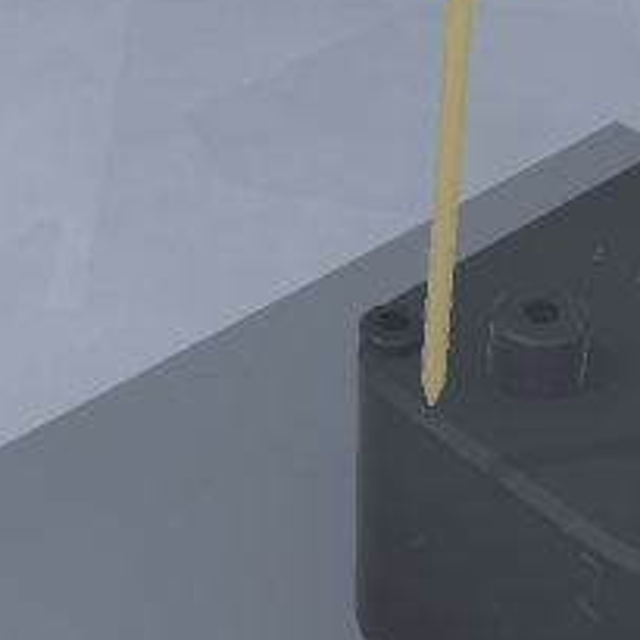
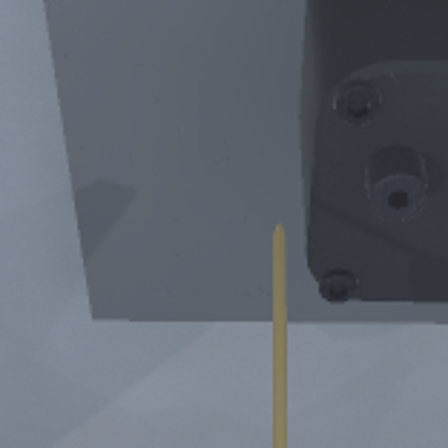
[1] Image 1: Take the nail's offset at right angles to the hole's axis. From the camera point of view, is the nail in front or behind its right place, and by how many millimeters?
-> In front, 15.1 mm

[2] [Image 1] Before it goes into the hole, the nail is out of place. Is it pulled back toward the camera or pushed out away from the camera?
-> Pulled back

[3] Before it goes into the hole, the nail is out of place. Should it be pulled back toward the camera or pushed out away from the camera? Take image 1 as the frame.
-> Pushed out

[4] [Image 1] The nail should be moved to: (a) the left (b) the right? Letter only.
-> b

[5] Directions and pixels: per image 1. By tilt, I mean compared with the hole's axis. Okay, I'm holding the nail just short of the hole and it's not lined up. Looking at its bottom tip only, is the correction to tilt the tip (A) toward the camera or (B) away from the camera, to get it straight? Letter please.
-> A
